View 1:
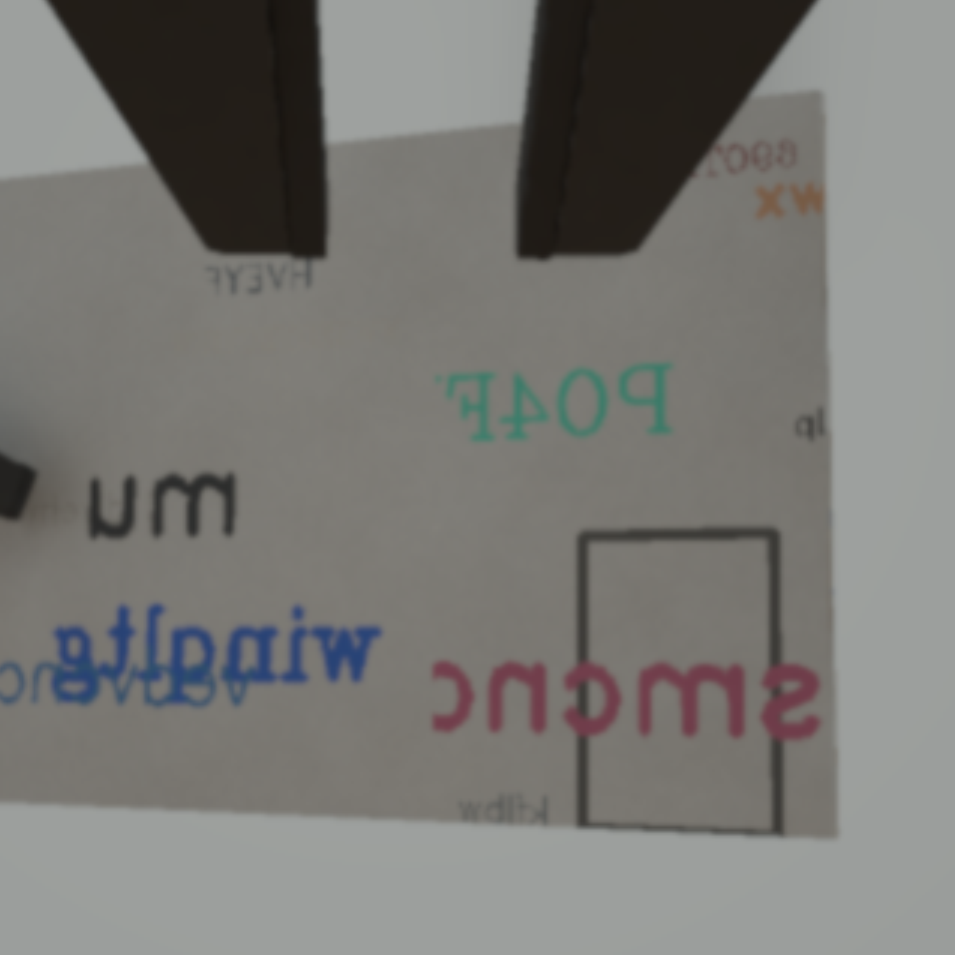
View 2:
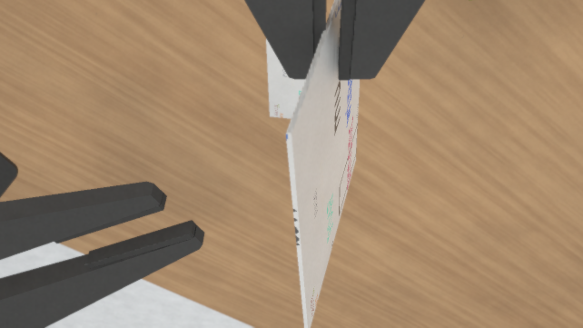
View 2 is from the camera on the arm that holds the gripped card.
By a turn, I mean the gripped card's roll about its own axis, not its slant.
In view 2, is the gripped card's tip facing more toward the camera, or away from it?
Away
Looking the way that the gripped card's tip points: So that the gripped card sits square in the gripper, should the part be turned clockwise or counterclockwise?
Counterclockwise
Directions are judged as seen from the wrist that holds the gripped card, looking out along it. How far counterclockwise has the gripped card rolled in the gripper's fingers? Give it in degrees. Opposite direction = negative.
-14.5
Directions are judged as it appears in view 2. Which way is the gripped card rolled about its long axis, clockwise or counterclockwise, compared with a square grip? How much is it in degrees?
14.5 degrees clockwise
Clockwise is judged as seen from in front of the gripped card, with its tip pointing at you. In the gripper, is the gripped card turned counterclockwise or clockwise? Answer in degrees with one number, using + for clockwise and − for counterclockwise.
-14.5
